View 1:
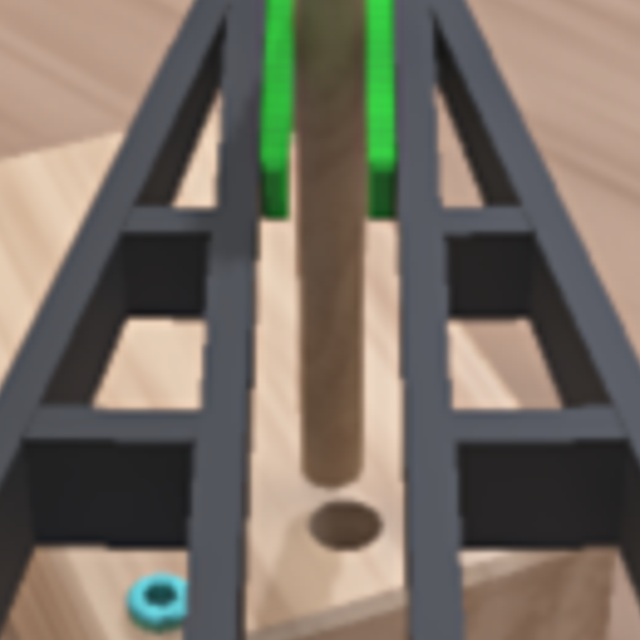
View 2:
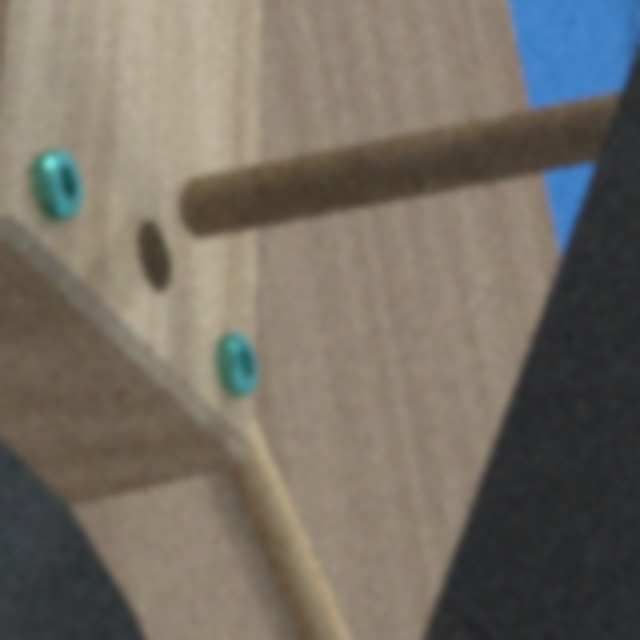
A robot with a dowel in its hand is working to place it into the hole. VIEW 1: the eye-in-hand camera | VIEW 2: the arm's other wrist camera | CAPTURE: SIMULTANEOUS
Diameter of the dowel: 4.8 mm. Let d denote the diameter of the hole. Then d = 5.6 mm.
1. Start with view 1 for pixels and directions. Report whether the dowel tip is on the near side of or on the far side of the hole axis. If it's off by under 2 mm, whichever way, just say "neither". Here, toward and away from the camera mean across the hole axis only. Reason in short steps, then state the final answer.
View 1: tip at [332, 470], hole at [345, 525]
View 2: tip at [189, 210], hole at [154, 255]
Let g be the gap along the axis, d the offset away from view 1's camera, and s the offset to the right in view 1
s ≈ -1.0 mm
In view 1 it looks 4.1 mm out along the axis: 0.71 g + 0.7 d = 4.1
In view 2 it looks 3.2 mm out along the axis: 0.92 g + 0.34 d + 0.22 s = 3.2
Solving: g = 2.5 mm, d = 3.3 mm
So: far side
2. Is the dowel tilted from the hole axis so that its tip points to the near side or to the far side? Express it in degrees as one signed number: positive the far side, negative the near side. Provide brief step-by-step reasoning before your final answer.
If it were straight, the dowel would be seen about 47° from end-on
It's seen about 40° from end-on
Its rear end leans 47 - 40 = 7° to the near side, so its tip points to the far side
So: 7
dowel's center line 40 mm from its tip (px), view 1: [329, 71]
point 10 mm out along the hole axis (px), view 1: [345, 427]
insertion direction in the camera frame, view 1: [0.00, 0.89, 0.45]
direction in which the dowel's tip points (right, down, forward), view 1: [0.00, 0.84, 0.55]
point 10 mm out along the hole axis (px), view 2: [278, 222]
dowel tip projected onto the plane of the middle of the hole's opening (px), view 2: [158, 218]
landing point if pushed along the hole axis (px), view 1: [332, 494]
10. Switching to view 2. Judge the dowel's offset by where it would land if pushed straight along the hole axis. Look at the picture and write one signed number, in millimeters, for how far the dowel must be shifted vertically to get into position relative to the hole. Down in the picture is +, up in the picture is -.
+2.6 mm
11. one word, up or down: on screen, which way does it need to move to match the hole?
down
